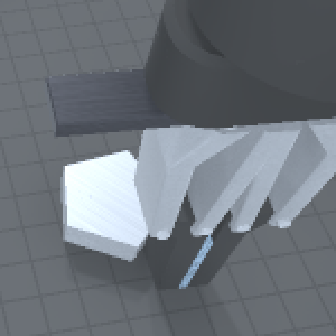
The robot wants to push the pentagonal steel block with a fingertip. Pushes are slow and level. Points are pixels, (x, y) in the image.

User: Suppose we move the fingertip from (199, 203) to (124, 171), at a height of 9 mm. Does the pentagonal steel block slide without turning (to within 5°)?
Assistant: No

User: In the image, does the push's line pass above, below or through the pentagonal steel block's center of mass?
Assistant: Above it

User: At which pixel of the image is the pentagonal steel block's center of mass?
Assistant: (111, 204)

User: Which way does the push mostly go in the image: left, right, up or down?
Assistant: left
